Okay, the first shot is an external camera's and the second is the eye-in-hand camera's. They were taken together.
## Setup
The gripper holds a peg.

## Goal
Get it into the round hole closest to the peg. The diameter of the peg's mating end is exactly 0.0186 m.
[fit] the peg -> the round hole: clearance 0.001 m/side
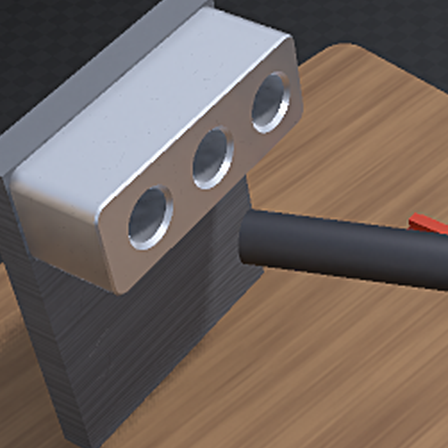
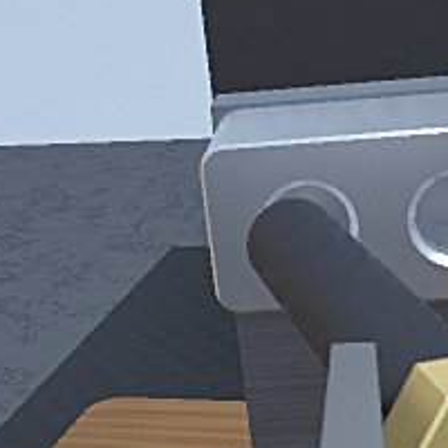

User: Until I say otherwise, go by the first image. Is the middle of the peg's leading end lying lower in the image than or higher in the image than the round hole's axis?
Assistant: Higher
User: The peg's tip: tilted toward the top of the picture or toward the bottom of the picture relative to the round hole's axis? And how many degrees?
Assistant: 14° down
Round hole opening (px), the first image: (151, 217)
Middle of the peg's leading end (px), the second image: (292, 243)
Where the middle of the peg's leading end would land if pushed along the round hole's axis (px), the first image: (144, 193)
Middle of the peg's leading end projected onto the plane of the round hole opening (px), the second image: (302, 182)
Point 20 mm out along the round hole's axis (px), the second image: (304, 257)
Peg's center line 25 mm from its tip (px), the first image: (319, 246)
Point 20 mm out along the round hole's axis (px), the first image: (196, 236)
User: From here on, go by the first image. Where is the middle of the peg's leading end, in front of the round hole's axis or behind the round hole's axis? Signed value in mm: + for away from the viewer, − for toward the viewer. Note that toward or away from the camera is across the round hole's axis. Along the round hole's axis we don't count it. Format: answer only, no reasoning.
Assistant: -9.5
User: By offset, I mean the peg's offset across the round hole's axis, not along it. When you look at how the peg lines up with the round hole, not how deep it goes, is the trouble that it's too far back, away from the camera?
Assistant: No
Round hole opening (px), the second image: (308, 229)
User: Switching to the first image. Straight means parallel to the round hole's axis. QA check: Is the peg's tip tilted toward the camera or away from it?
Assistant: The tip is tilted 11° toward the camera.
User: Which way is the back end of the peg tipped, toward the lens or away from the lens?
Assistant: Away from the lens
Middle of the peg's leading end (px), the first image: (247, 236)
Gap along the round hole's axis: 44.6 mm
